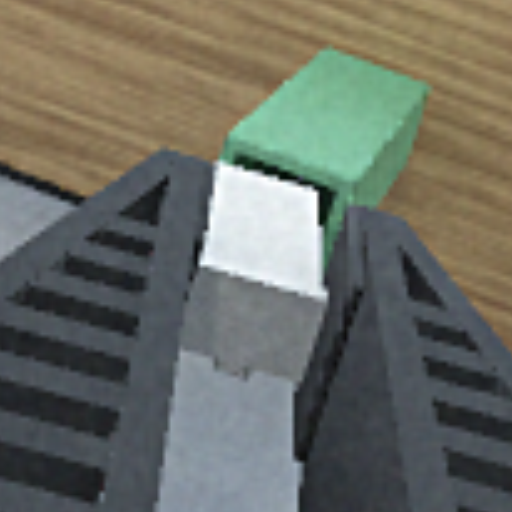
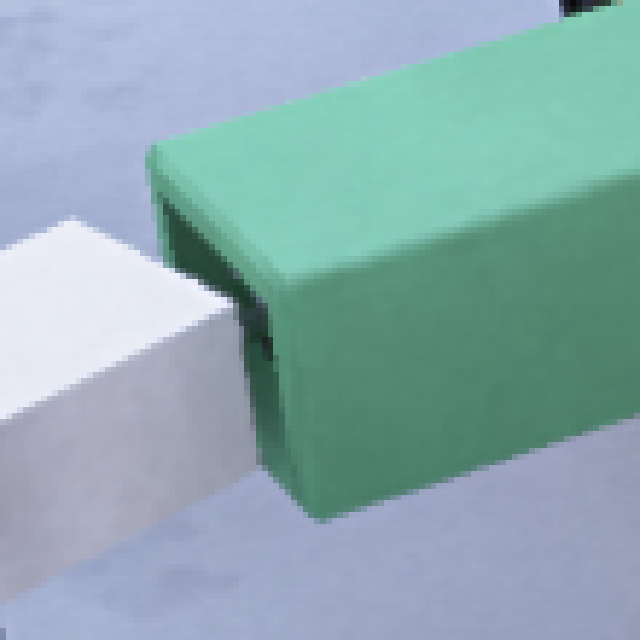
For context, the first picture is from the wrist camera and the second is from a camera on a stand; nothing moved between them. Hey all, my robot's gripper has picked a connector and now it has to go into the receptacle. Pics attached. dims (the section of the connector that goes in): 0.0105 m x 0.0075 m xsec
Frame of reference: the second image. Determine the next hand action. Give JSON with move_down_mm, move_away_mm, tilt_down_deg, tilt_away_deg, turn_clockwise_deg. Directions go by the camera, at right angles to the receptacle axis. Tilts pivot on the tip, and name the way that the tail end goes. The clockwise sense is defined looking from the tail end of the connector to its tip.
{"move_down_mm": 0.4, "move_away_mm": -1.3, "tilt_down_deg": -8, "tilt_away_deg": 13, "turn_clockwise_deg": -1}
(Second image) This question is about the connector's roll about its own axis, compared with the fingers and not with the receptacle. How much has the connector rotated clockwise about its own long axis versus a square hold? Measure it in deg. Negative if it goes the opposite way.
0
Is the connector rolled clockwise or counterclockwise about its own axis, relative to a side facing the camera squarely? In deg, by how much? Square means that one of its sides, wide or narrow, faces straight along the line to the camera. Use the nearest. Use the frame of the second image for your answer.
Clockwise, 34°
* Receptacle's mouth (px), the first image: [276, 206]
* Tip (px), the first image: [257, 209]
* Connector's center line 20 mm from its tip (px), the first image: [249, 300]
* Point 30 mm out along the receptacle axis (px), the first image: [177, 316]
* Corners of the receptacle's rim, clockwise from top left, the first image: [237, 151], [337, 190], [315, 261], [215, 222]
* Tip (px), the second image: [171, 339]
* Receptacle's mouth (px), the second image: [226, 334]
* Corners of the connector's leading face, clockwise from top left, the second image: [78, 215], [240, 300], [267, 465], [106, 377]
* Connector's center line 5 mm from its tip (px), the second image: [68, 391]
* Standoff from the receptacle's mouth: 2 mm
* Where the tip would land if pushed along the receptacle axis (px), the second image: [214, 326]
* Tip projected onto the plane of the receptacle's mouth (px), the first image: [263, 204]
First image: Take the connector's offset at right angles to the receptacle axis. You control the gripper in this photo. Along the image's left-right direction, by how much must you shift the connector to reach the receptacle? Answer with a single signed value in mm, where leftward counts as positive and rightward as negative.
-1 mm
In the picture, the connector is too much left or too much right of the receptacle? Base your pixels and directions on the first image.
Too much left
